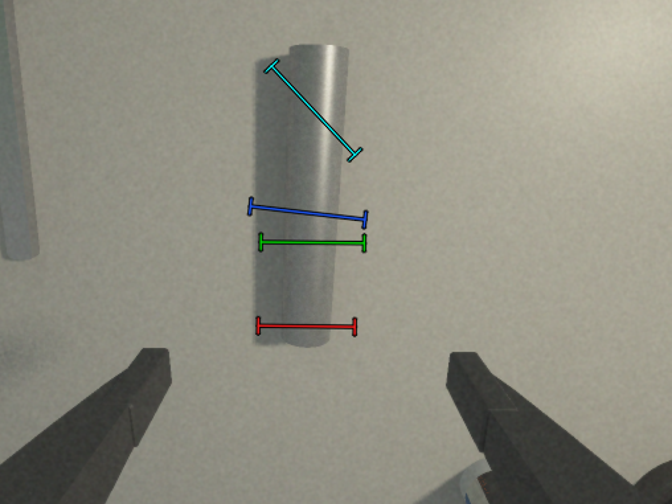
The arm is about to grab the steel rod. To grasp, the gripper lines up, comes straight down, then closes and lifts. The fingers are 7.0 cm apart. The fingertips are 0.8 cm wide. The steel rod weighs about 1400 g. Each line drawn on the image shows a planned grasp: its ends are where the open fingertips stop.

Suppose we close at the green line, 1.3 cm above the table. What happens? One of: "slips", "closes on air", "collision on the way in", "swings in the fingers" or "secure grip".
swings in the fingers
